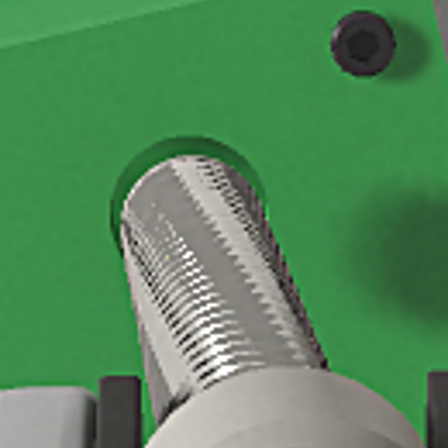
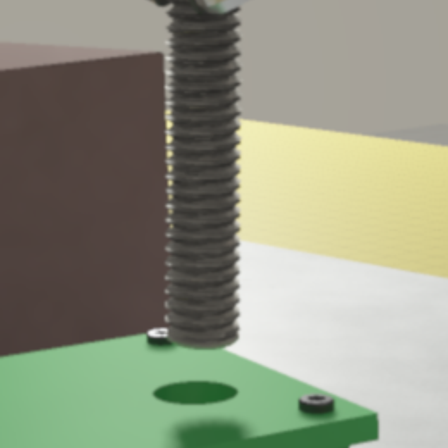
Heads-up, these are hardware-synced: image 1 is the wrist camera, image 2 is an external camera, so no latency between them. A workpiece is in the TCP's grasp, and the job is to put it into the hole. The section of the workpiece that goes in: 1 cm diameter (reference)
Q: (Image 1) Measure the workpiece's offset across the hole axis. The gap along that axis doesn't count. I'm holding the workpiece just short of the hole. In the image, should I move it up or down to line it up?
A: down
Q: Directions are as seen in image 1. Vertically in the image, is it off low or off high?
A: High
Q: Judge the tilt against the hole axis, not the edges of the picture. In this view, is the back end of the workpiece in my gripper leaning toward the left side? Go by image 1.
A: No
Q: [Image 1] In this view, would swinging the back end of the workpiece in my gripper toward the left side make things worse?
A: No
